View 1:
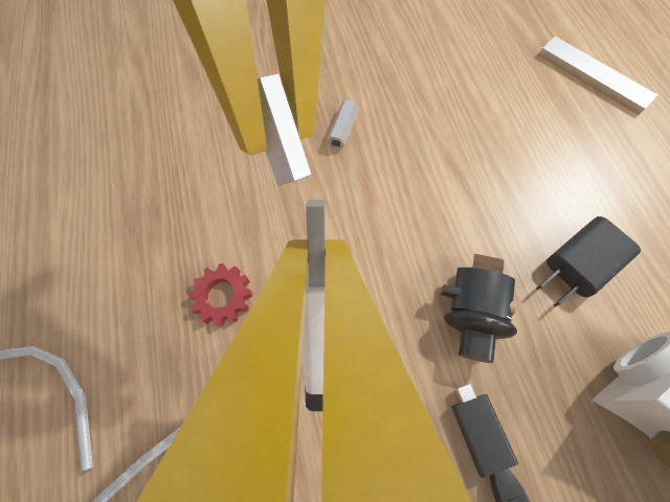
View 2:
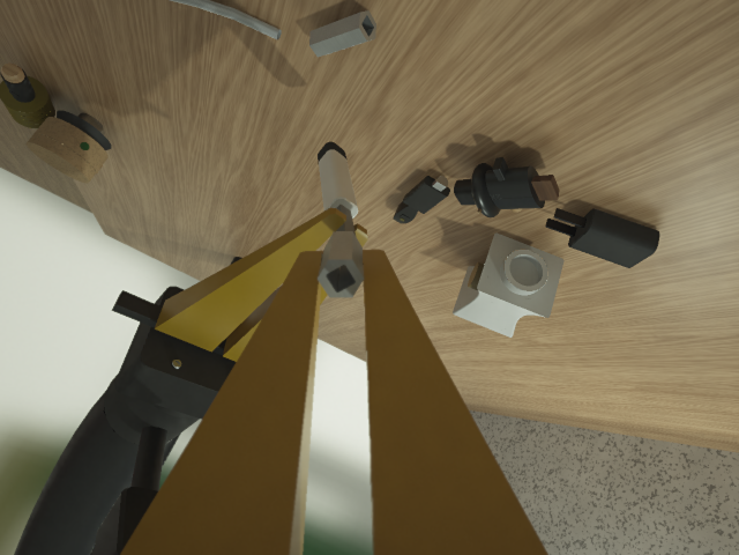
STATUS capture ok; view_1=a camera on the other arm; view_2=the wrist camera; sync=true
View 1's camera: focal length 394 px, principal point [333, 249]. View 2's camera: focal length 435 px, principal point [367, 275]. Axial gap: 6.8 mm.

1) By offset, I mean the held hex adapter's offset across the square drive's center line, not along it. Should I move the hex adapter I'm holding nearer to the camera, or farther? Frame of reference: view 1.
I should move it nearer.
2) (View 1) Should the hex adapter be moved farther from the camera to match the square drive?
No
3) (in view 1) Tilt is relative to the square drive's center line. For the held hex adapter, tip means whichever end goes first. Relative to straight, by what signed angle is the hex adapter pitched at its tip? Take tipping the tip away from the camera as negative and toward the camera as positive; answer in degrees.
+12°
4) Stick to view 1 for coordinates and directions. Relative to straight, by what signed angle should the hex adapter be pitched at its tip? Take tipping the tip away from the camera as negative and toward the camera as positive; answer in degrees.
-12°
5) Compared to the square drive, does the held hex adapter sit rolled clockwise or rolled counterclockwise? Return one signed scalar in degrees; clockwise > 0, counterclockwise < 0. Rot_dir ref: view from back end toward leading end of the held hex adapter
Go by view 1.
20
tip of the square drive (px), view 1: [315, 203]
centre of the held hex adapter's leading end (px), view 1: [293, 179]
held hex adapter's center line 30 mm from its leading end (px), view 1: [263, 90]
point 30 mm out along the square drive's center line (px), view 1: [313, 111]
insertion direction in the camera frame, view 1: [0.00, 0.89, 0.46]
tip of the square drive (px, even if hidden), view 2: [348, 254]
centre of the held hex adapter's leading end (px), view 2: [343, 247]
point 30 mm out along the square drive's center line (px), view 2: [357, 306]
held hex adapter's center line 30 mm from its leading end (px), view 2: [341, 275]
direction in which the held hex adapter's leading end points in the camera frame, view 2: [-0.03, -0.34, 0.94]
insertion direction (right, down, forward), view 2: [-0.14, -0.62, 0.77]
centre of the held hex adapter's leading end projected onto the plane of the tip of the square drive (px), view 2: [341, 236]
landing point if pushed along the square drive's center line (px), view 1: [294, 198]
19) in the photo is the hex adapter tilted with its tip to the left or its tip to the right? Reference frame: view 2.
right
